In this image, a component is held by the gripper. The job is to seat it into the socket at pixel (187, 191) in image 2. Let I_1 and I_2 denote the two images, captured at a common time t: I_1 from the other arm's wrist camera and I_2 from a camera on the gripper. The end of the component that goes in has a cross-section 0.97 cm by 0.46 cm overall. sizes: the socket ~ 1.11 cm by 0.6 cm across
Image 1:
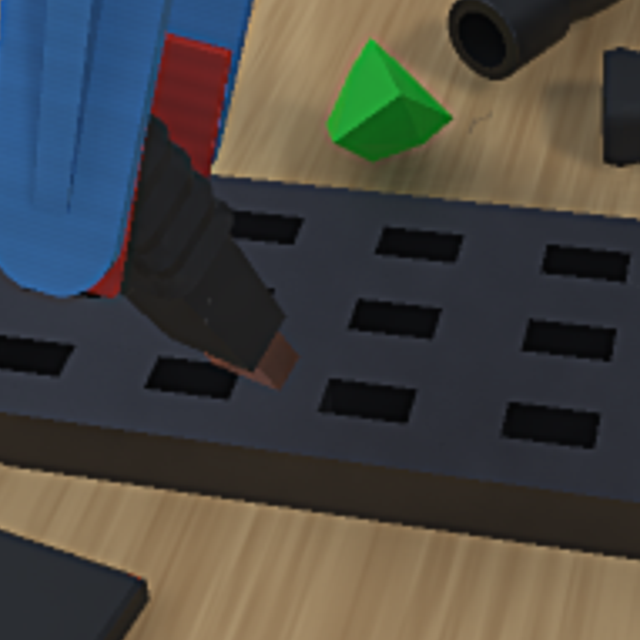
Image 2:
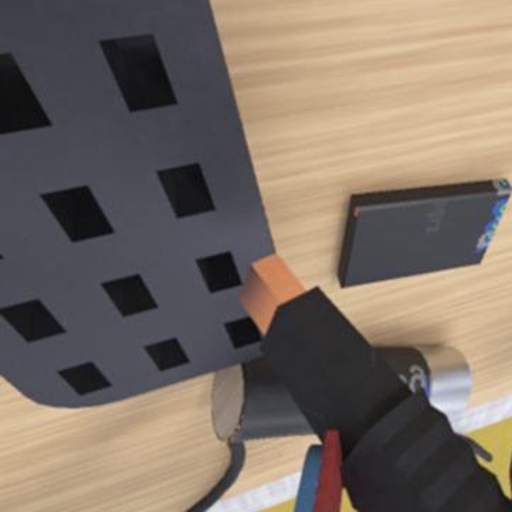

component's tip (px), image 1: [257, 361]
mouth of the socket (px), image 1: [367, 400]
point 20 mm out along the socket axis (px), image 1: [358, 275]
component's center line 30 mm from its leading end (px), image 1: [144, 233]
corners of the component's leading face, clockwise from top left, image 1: [235, 332], [298, 358], [279, 391], [216, 364]
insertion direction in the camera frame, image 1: [0.06, 0.75, 0.66]
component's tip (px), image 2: [256, 275]
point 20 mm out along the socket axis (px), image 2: [199, 296]
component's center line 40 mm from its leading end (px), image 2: [418, 487]
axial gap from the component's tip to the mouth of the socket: 11.2 mm
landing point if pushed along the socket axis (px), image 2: [246, 224]
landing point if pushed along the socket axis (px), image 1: [266, 429]

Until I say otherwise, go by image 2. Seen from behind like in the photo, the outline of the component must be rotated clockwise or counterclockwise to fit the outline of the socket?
counterclockwise

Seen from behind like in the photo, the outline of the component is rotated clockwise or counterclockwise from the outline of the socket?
clockwise

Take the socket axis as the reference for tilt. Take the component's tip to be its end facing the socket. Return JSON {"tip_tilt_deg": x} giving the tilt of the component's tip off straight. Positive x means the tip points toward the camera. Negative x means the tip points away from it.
{"tip_tilt_deg": 9.3}

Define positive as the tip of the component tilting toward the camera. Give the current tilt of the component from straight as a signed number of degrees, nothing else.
9.3

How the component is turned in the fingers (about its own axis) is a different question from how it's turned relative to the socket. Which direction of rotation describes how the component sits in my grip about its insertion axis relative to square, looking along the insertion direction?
Clockwise

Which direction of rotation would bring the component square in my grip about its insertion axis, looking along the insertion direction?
Counterclockwise

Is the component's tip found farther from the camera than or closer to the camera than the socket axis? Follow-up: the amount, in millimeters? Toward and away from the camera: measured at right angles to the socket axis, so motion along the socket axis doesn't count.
farther, 9.9 mm

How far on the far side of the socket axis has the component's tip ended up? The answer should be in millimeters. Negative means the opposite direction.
9.9

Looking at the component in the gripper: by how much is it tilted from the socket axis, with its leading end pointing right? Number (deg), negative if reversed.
-23.1

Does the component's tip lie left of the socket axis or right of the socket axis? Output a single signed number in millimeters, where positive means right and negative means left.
8.1

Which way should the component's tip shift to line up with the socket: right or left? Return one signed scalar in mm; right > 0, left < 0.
-8.1

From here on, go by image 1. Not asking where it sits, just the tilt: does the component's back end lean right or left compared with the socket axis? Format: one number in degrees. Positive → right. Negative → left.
-17.7
